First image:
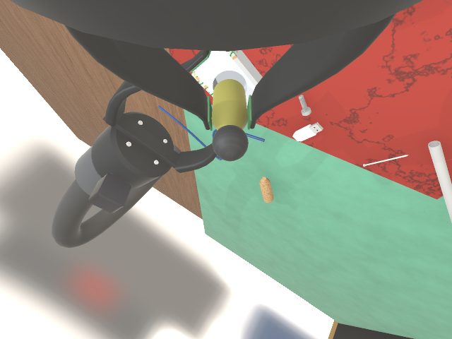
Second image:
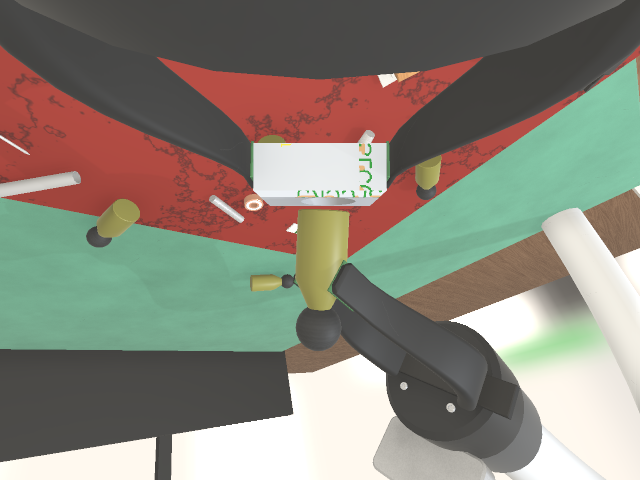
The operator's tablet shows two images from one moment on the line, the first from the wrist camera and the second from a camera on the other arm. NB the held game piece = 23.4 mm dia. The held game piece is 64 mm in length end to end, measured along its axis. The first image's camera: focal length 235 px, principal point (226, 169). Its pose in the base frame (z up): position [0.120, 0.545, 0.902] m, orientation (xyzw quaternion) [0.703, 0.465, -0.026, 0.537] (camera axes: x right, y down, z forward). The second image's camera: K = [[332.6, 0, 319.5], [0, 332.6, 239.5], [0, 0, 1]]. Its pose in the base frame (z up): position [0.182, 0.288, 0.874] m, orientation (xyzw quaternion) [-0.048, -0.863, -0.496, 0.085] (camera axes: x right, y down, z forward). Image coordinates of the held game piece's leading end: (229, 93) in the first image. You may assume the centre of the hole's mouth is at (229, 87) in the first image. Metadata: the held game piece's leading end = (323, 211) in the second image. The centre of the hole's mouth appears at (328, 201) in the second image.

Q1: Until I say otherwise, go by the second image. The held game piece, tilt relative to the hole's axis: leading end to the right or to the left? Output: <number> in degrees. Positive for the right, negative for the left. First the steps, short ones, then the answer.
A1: Leading end at (323, 211)
50 mm back along its center line: (318, 320)
If it were straight, that would be at (323, 321)
The difference has a component of 5.0 px to the left
At about 2.2 px/mm, that's 5.0 / 2.2 = 2.3 mm
Its back end leans asin(2.3 / 50) = 3° that way, so its leading end points to the right
So: 3
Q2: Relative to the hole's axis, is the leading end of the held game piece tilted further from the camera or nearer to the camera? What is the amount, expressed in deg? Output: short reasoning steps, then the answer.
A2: If it were straight, the held game piece would be seen about 83° from end-on
It's seen about 86° from end-on
Its back end leans 86 - 83 = 3° further from the camera, so its leading end points nearer to the camera
So: 3 degrees nearer
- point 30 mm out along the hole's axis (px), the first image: (227, 111)
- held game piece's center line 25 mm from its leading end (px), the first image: (229, 114)
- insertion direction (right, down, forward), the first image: [0.07, -0.75, 0.66]
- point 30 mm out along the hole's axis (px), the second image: (328, 267)
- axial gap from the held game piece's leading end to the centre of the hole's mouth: 4.5 mm
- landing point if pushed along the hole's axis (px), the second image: (323, 201)
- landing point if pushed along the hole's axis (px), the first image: (229, 90)
